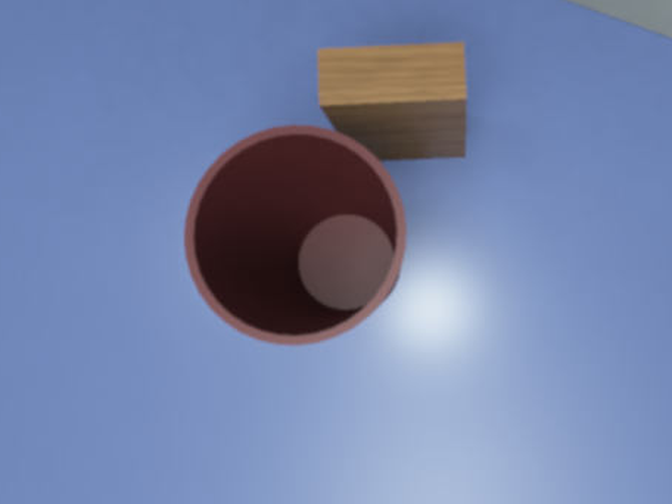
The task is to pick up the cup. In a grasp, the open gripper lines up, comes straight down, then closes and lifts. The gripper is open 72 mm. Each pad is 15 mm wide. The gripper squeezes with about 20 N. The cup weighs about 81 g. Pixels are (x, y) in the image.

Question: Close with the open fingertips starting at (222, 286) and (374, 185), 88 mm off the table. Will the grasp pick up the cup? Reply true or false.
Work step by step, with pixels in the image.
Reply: Way in: a finger hits the cup at (211, 301).
Answer: false
